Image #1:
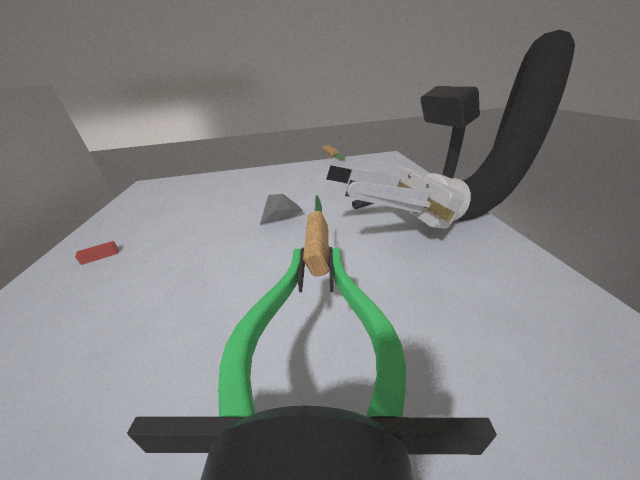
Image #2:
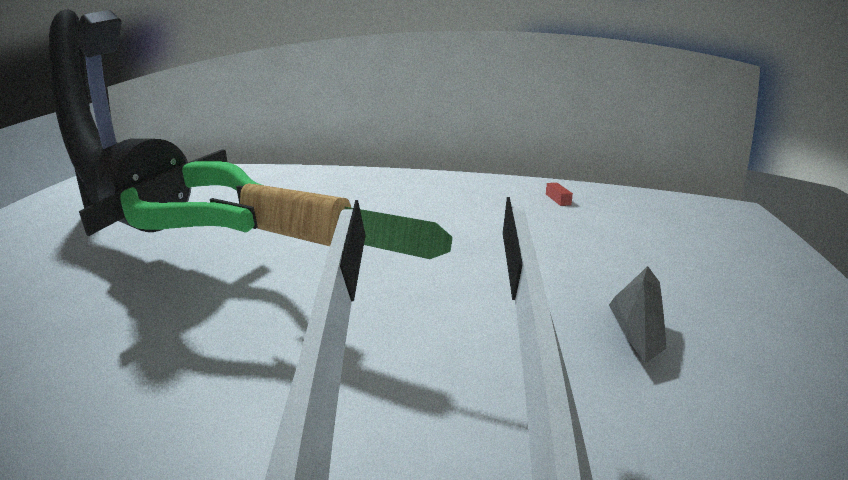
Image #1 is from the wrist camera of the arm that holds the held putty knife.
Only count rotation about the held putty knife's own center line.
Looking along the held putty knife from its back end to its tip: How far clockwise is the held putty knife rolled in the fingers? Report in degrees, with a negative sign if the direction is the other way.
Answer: -21.4
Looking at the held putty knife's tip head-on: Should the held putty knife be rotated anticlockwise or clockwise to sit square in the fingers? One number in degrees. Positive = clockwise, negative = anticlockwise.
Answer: -21.4
